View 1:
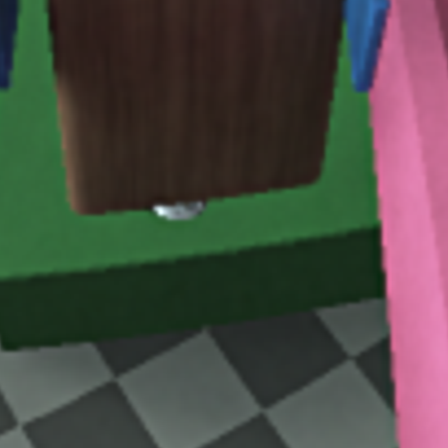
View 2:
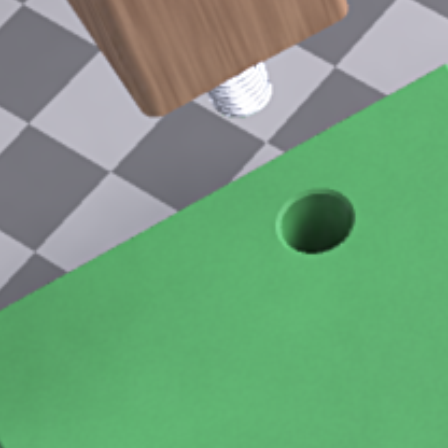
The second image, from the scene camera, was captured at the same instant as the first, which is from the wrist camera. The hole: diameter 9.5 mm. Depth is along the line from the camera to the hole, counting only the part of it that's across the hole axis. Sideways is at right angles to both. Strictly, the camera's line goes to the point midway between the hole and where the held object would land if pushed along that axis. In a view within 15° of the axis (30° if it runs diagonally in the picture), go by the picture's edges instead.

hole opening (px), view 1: (162,183)
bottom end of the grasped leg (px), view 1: (179,194)
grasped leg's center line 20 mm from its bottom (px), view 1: (179,106)
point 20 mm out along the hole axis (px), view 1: (161,106)
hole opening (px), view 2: (315,221)
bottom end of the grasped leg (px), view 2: (241,94)
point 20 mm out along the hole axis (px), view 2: (282,137)
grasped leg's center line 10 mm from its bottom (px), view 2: (222,48)
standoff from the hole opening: 16.6 mm
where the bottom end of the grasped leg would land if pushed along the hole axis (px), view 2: (270,164)
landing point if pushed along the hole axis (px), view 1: (179,252)
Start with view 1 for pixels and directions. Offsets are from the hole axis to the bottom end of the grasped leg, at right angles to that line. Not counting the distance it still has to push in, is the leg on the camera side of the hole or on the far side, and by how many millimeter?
On the camera side, 11.4 mm.
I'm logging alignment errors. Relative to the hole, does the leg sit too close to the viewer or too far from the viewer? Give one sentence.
It sits too close to the viewer.
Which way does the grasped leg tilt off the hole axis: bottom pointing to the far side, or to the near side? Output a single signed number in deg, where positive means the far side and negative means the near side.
0
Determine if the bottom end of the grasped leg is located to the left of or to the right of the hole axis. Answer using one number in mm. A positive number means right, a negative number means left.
2.3
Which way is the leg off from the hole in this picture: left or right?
right
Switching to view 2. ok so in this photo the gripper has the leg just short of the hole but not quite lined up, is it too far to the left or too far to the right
too far to the left
